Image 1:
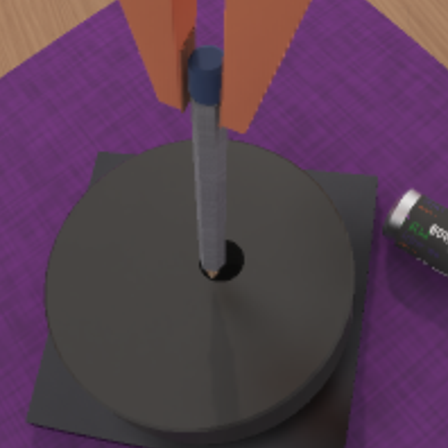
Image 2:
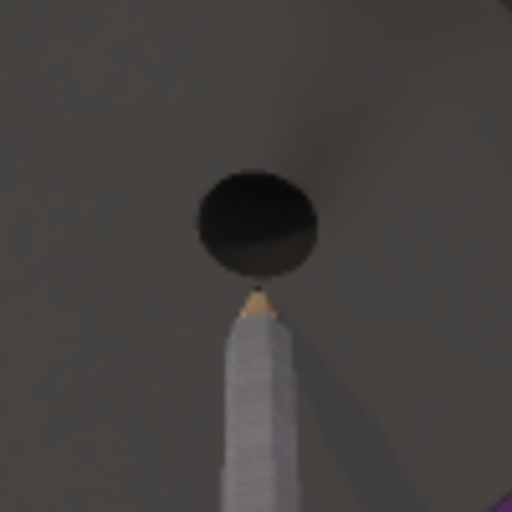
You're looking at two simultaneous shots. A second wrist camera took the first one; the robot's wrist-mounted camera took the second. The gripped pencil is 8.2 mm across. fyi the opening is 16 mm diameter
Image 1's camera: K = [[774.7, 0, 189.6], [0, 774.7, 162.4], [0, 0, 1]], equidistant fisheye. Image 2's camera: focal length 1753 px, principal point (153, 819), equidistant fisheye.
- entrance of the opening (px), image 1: (221, 260)
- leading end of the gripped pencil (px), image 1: (212, 277)
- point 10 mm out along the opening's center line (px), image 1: (217, 249)
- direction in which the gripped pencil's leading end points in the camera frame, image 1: [0.03, 0.50, 0.87]
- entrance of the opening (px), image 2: (257, 225)
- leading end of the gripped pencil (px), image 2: (258, 288)
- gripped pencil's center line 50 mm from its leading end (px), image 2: (260, 484)
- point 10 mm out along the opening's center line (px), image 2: (247, 260)
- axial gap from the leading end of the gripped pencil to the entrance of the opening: 3.0 mm
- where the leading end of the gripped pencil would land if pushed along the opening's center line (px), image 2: (261, 277)
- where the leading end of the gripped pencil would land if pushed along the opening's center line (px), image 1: (213, 281)
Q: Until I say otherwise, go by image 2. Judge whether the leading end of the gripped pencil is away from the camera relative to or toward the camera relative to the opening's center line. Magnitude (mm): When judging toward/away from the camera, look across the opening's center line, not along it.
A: away, 7.6 mm
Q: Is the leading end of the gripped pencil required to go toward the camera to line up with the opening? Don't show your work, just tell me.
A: yes
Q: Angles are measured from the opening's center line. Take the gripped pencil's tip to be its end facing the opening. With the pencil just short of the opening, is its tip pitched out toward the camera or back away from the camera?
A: Back away from the camera
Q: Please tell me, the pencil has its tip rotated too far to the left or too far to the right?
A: Too far to the left.
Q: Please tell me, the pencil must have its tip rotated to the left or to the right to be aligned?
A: To the right.
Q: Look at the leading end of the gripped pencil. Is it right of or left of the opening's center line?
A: right
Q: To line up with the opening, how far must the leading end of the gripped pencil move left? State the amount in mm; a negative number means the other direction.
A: 2.2
